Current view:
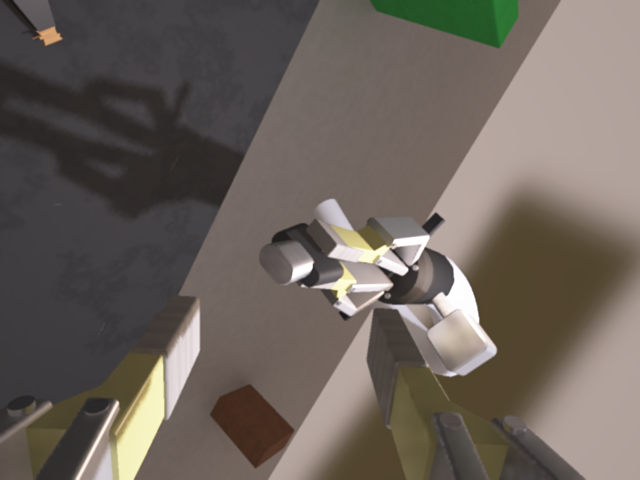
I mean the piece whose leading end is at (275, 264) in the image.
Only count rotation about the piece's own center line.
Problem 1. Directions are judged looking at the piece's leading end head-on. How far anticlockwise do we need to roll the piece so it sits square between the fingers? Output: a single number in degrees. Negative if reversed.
6
